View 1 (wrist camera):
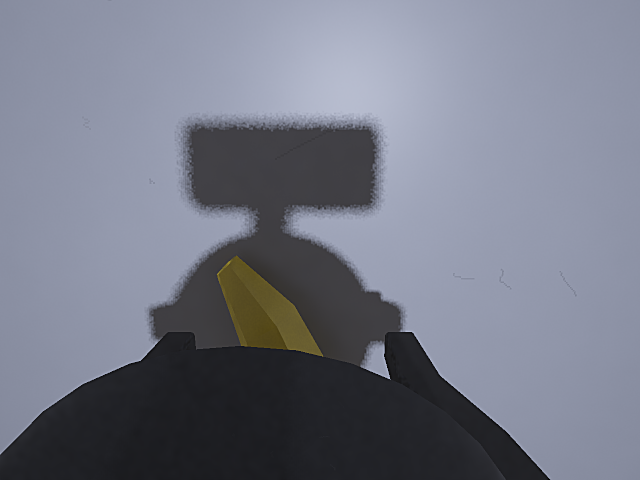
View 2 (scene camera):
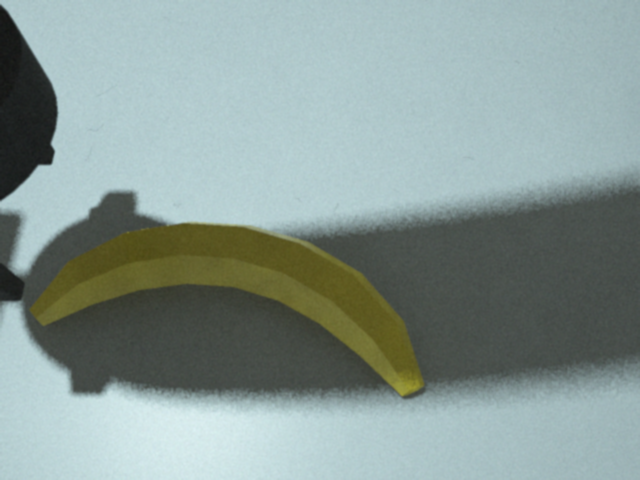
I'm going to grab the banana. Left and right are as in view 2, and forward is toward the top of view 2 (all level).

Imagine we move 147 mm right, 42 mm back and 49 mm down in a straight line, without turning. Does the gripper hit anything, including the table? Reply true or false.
true
